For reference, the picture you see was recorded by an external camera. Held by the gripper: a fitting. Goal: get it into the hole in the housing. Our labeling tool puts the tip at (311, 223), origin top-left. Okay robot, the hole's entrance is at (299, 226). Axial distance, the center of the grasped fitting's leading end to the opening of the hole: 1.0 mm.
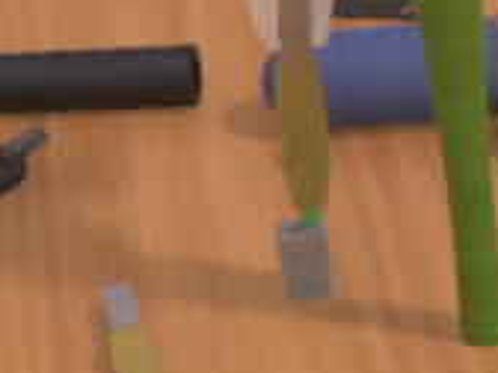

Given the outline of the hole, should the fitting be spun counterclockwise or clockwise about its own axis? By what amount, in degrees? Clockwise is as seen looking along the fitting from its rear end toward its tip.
Can't tell exactly from this view: somewhere between 39 degrees clockwise and 26 degrees counterclockwise. A closer look or another angle would help.

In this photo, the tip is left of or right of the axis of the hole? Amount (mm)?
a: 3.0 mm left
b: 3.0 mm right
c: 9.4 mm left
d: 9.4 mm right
b

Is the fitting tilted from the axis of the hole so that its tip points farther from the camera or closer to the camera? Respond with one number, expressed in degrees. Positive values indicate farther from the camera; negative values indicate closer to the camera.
3

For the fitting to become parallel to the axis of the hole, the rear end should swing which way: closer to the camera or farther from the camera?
farther

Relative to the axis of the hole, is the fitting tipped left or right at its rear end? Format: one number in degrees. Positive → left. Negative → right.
-2

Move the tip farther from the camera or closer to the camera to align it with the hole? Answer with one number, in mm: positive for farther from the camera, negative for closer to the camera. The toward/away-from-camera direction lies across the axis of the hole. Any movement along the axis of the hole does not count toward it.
1.2
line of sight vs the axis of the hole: 60 degrees
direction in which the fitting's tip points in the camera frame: [0.11, 0.89, 0.44]
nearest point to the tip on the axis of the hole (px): (298, 223)
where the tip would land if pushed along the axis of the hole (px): (311, 227)
